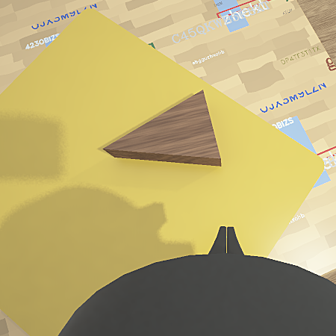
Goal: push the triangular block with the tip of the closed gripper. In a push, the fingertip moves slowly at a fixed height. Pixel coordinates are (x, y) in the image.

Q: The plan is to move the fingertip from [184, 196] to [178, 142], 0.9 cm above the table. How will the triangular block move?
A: It slides along with almost no turn.
